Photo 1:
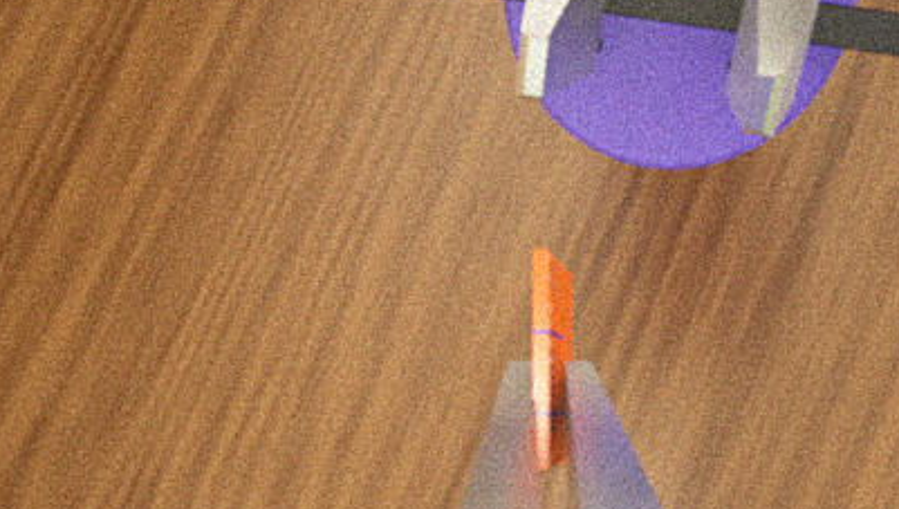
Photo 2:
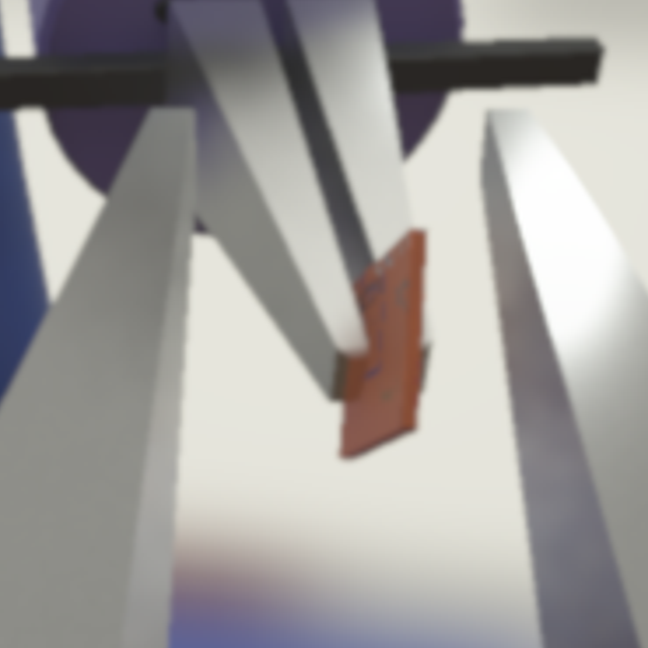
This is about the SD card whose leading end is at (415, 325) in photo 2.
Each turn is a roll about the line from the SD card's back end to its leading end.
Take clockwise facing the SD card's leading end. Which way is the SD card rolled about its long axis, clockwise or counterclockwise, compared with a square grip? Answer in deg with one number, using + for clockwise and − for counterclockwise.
+11.8
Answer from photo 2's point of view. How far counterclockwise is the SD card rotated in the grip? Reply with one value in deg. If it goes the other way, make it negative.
-11.8
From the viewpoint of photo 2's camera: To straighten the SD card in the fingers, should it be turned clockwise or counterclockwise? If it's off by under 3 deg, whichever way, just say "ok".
Counterclockwise
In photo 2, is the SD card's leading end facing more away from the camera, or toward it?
Toward
